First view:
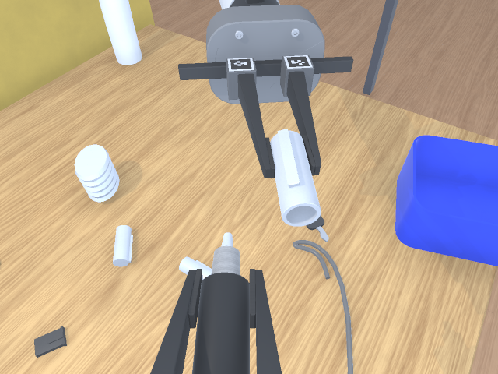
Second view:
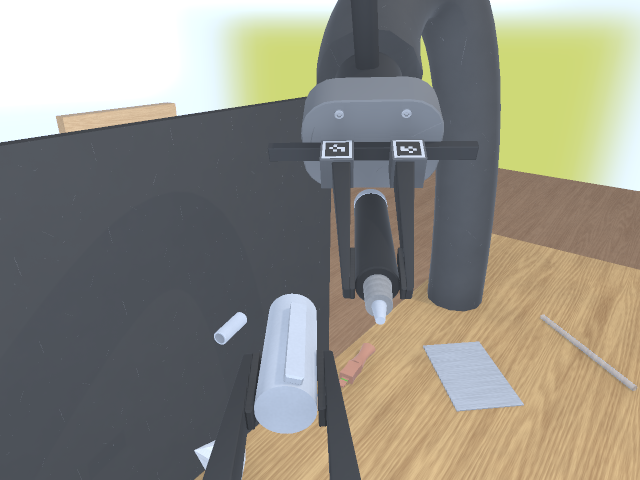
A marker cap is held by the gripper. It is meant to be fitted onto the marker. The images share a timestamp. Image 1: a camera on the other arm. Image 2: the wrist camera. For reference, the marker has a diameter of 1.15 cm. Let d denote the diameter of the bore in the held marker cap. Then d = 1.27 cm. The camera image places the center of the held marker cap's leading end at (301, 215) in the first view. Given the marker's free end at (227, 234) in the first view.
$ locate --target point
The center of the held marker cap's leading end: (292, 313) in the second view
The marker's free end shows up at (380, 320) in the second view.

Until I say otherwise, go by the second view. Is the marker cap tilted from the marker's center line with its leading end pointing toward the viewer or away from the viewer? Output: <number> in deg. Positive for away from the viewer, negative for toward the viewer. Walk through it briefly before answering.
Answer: Leading end at (292, 313)
30 mm back along its center line: (288, 372)
If it were straight, that would be at (280, 376)
The difference has a component of 3.4 px toward the viewer
At about 2.62 px/mm, that's 3.4 / 2.62 = 1.3 mm
Its rear end leans asin(1.3 / 30) = 2° that way, so its leading end points away from the viewer
So: 2
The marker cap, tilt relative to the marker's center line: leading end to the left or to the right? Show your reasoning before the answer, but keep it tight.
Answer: Leading end at (292, 313)
30 mm back along its center line: (288, 372)
If it were straight, that would be at (280, 376)
The difference has a component of 7.5 px to the right
At about 3.47 px/mm, that's 7.5 / 3.47 = 2.2 mm
Its rear end leans asin(2.2 / 30) = 4° that way, so its leading end points to the left
So: Left
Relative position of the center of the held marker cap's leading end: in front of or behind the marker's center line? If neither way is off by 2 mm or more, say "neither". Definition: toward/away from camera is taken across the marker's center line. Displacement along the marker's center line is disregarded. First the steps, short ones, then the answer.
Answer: The second view: leading end at (292, 313), marker at (380, 320)
The first view: leading end at (301, 215), marker at (227, 234)
Let g be the gap along the axis, d the offset away from the second view's camera, and s the offset to the right in the second view
s ≈ -30.8 mm
In the second view it looks -4.4 mm out along the axis: 0.61 g + 0.79 d + 0.12 s = -4.4
In the first view it looks 9.2 mm out along the axis: 0.81 g - 0.58 d - 0.07 s = 9.2
Solving: g = 5.2 mm, d = -4.9 mm
So: In front
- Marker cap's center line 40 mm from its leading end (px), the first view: (287, 149)
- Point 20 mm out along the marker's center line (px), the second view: (383, 359)
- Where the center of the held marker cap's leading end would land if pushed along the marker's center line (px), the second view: (294, 304)
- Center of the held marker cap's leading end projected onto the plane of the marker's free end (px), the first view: (302, 225)
